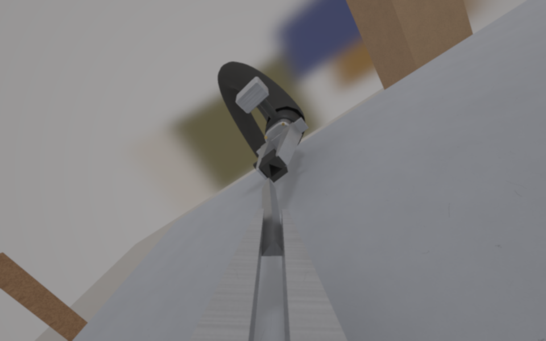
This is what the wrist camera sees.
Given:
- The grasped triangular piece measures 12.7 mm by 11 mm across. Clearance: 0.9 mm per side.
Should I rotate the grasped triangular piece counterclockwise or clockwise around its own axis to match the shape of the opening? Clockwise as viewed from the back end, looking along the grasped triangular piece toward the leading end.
counterclockwise

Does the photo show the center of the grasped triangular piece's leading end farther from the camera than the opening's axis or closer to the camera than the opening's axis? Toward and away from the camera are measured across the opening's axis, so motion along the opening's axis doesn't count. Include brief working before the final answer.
Leading end at (268, 185), opening at (274, 169)
Gap along the axis ≈ 28.4 mm
Pushed straight in, it lands at (268, 173)
Its miss has a component of 3.6 px farther from the camera
Scale that way ≈ 0.89 px/mm
Offset = 3.6 / 0.89 = 4.0 mm
Answer: farther

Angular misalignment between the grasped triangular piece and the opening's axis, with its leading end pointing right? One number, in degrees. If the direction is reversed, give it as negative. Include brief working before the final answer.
Leading end at (268, 185)
50 mm back along its center line: (271, 216)
If it were straight, that would be at (268, 216)
The difference has a component of 2.5 px right
At about 1.5 px/mm, that's 2.5 / 1.5 = 1.7 mm
Its back end leans asin(1.7 / 50) = 2° that way, so its leading end points left
Answer: -2

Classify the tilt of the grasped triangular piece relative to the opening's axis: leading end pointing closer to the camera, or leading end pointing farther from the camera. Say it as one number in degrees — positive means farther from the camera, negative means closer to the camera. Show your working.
If it were straight, the grasped triangular piece would be seen about 25° from end-on
It's seen about 25° from end-on
Its back end leans 25 - 25 = 0°
Answer: 0

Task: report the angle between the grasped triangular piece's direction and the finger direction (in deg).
4

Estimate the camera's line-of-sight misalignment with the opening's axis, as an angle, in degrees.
20

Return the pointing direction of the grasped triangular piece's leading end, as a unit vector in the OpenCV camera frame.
[-0.05, -0.35, 0.93]
